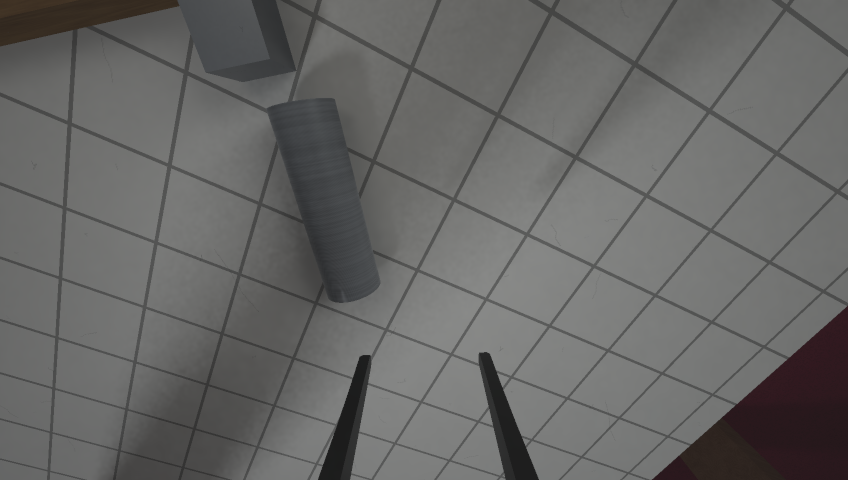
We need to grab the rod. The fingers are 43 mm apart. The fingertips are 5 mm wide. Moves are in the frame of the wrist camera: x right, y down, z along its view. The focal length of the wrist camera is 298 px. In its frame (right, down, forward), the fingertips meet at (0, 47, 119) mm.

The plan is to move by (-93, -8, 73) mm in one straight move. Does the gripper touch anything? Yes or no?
Yes

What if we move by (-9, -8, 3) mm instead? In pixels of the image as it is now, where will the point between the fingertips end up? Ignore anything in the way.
(403, 335)
